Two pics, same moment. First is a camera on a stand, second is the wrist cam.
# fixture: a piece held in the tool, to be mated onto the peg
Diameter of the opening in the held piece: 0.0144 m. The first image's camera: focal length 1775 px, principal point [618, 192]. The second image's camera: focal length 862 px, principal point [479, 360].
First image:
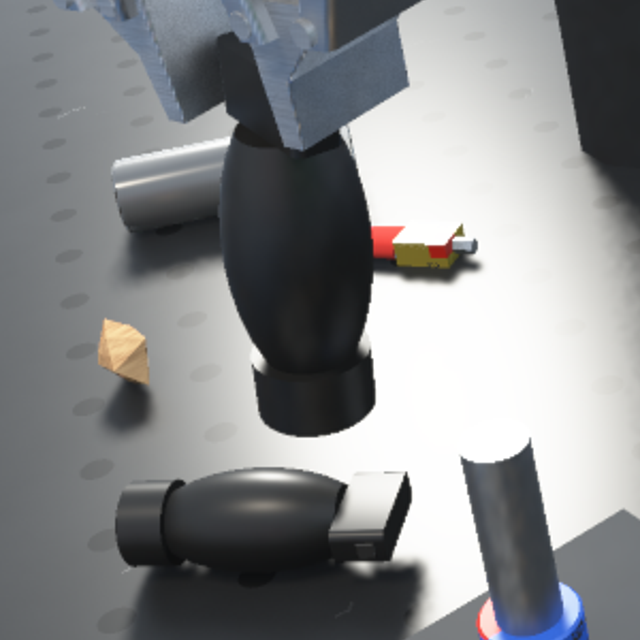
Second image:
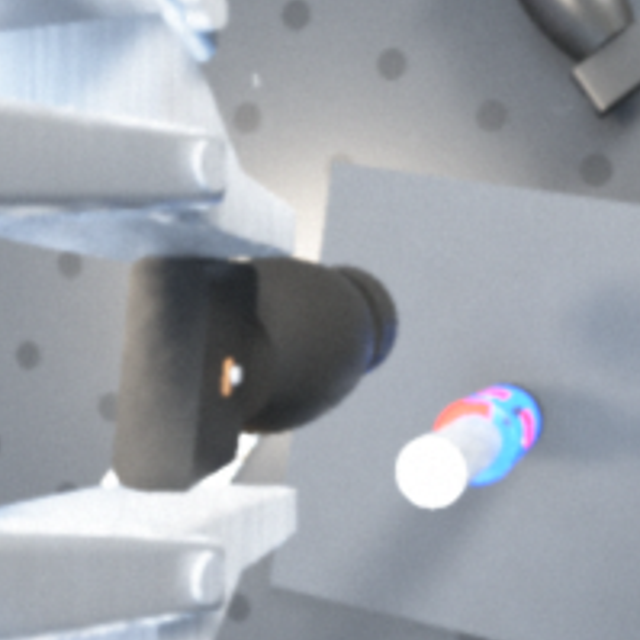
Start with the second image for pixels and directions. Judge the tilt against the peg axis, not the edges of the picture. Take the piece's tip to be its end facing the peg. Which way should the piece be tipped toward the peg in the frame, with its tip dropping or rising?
dropping
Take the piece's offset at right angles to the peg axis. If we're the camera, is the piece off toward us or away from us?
away from us
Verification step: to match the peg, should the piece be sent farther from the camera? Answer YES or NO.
NO
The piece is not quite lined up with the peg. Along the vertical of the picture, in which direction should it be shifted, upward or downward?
Downward
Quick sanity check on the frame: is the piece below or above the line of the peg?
Above
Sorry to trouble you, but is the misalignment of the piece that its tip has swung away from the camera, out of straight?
Yes
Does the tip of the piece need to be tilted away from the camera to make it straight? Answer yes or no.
no
